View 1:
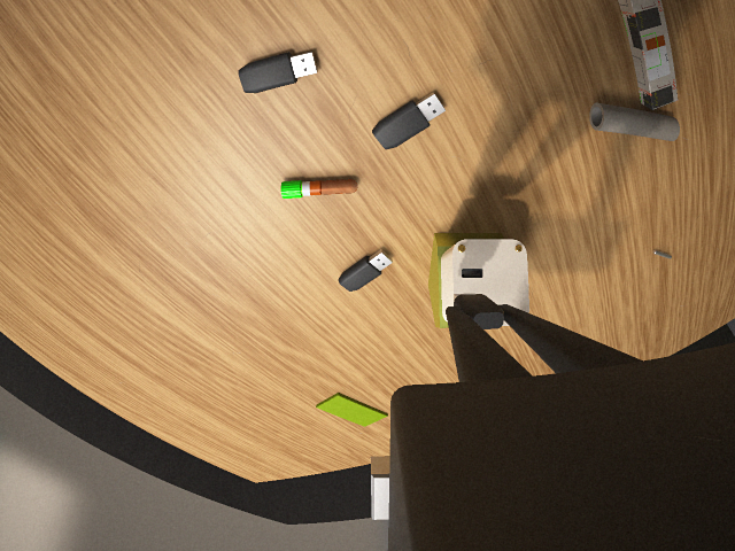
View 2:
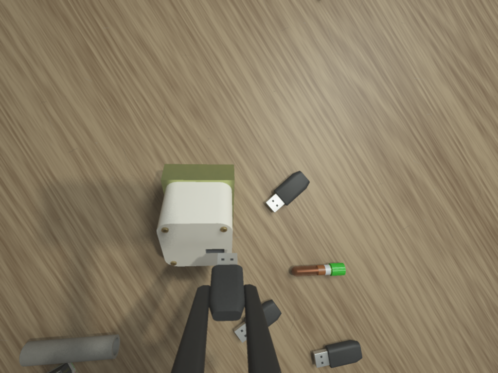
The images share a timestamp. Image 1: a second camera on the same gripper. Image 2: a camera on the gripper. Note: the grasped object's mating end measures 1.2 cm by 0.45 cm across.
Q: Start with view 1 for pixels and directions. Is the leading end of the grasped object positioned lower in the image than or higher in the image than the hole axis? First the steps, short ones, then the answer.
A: Tip at [464, 297], hole at [472, 273]
Gap along the axis ≈ 11.9 mm
Pushed straight in, it lands at [459, 298]
Its miss has a component of 24.8 px toward the bottom of the picture
Scale that way ≈ 1.78 px/mm
Offset = 24.8 / 1.78 = 13.9 mm
Answer: lower
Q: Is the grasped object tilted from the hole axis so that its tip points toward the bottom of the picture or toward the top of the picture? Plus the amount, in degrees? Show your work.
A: Tip at [464, 297]
30 mm back along its center line: [481, 313]
If it were straight, that would be at [480, 295]
The difference has a component of 17.8 px toward the bottom of the picture
At about 2.21 px/mm, that's 17.8 / 2.21 = 8.1 mm
Its rear end leans asin(8.1 / 30) = 16° that way, so its tip points toward the top of the picture
Answer: 16° up
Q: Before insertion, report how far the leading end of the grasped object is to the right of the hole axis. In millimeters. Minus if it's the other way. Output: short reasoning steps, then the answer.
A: Tip at [464, 297], hole at [472, 273]
Gap along the axis ≈ 11.9 mm
Pushed straight in, it lands at [459, 298]
Its miss has a component of 13.5 px left
Scale that way ≈ 1.7 px/mm
Offset = 13.5 / 1.7 = 7.9 mm
Answer: -7.9
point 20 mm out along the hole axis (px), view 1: [482, 269]
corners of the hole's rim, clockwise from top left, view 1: [461, 268], [482, 268], [483, 277], [461, 277]
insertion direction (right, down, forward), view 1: [0.01, 0.08, 1.00]
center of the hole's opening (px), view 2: [215, 251]
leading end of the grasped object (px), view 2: [227, 255]
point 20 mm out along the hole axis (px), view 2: [214, 279]
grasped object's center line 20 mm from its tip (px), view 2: [227, 281]
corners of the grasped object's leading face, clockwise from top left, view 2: [217, 252], [237, 252], [237, 258], [217, 258]
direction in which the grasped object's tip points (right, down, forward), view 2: [-0.06, -0.49, 0.87]
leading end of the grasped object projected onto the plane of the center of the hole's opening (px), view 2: [227, 239]
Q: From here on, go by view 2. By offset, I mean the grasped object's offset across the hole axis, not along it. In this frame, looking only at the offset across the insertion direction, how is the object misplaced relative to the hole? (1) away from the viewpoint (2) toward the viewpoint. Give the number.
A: 2
